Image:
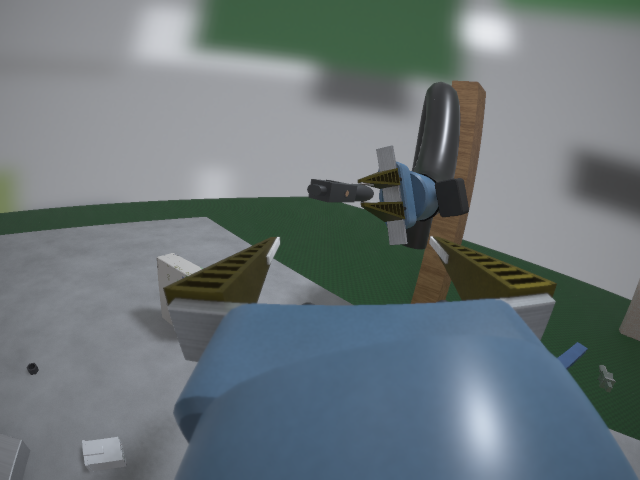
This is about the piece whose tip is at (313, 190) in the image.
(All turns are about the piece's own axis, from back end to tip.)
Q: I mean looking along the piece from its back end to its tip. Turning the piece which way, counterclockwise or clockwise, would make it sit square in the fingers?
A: Clockwise
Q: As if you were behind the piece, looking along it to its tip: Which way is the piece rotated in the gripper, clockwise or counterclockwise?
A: Counterclockwise
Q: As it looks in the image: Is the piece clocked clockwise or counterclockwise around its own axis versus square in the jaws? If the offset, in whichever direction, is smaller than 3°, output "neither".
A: Clockwise
